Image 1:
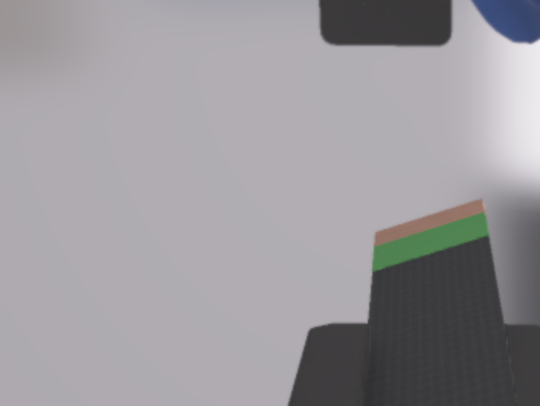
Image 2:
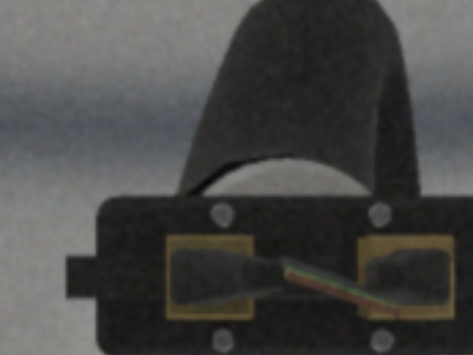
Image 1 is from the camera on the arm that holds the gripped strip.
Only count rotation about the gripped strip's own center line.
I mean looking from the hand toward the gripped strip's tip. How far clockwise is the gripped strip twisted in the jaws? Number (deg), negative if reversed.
-19
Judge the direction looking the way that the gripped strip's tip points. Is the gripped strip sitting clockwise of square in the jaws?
No
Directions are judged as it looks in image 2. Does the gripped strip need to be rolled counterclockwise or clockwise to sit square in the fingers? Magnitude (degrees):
Counterclockwise, 19°
